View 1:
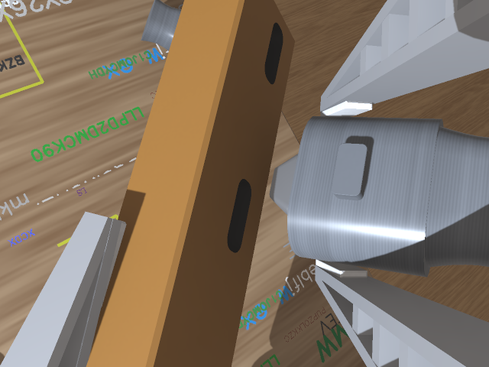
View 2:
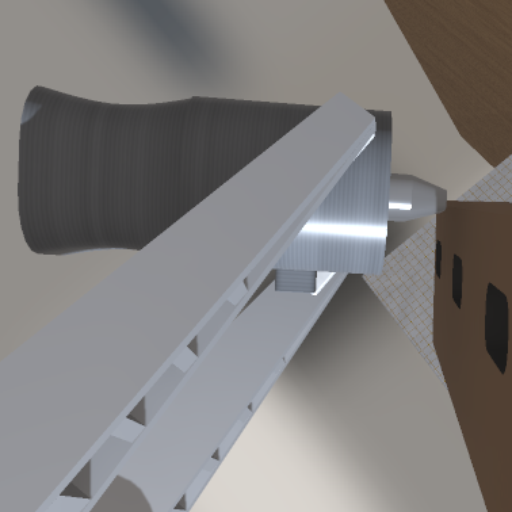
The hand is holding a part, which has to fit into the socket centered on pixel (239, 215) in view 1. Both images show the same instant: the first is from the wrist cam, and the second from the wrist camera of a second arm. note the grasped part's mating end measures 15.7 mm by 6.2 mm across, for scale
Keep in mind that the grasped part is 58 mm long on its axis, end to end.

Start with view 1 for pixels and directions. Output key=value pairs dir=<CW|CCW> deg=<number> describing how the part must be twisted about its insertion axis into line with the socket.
dir=CW deg=5

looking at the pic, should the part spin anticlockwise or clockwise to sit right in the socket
clockwise

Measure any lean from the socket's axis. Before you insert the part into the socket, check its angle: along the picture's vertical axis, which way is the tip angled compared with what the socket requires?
Up

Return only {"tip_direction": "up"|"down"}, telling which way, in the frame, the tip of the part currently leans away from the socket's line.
{"tip_direction": "up"}

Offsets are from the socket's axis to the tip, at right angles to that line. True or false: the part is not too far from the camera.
False

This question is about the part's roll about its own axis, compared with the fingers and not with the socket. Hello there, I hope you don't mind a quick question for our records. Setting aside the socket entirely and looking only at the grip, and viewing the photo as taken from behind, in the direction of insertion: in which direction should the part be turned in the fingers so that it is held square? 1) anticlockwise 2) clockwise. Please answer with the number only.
1

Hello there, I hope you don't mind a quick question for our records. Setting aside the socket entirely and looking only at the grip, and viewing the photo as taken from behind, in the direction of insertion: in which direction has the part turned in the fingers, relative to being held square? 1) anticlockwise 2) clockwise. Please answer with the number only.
2

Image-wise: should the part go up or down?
Down
